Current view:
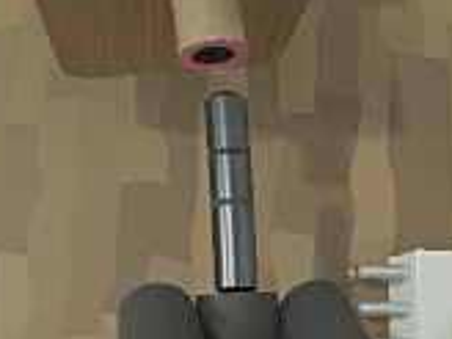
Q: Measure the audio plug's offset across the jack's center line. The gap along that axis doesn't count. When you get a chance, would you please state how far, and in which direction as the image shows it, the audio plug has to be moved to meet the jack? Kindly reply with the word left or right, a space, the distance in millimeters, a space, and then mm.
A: left 1 mm

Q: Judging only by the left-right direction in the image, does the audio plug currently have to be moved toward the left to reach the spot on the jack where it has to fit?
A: Yes

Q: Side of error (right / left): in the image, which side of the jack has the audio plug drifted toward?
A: Right

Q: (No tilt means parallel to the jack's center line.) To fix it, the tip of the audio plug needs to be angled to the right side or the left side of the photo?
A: It needs to be angled to the left side.

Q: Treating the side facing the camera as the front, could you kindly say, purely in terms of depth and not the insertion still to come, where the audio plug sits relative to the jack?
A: Behind it
